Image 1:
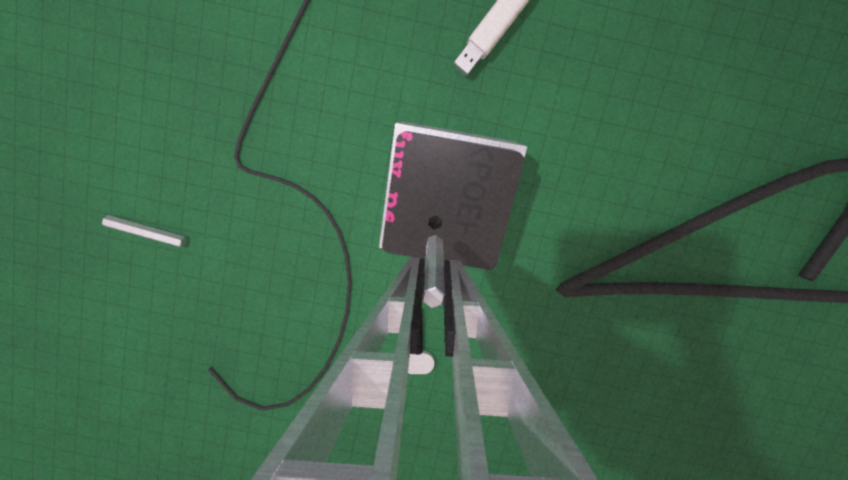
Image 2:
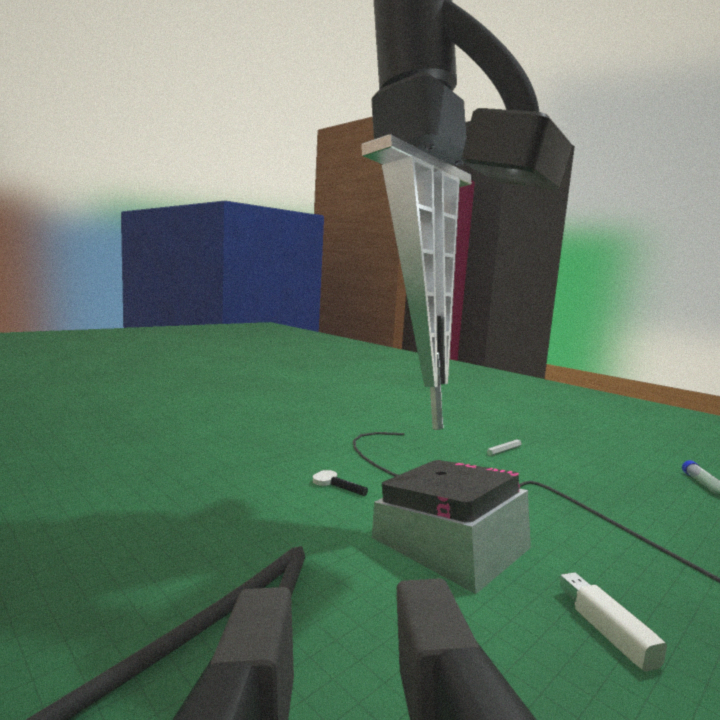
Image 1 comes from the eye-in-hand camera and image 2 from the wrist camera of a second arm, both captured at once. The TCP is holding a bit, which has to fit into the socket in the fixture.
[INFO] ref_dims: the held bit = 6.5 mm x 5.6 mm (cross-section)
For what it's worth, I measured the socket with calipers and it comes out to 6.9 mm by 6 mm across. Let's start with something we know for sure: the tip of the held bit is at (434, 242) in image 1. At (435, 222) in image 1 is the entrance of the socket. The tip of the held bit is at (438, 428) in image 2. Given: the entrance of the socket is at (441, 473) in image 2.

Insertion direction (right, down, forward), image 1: [0.04, -0.35, 0.94]
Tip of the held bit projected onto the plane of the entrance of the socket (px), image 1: (435, 222)
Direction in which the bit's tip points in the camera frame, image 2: [0.07, 1.00, 0.05]

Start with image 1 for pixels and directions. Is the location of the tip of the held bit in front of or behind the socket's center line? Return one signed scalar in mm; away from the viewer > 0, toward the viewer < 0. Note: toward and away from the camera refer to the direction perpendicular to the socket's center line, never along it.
0.1

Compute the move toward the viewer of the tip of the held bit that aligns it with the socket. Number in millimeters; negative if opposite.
0.1

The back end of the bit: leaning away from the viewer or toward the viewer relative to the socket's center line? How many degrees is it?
0°

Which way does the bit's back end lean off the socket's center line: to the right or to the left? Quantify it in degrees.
0°
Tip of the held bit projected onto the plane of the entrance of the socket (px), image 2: (440, 473)
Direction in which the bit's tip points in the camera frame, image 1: [0.04, -0.35, 0.94]
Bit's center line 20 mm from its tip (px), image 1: (434, 264)
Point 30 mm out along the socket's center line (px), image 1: (434, 247)

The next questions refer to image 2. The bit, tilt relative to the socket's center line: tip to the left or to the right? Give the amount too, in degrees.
0°
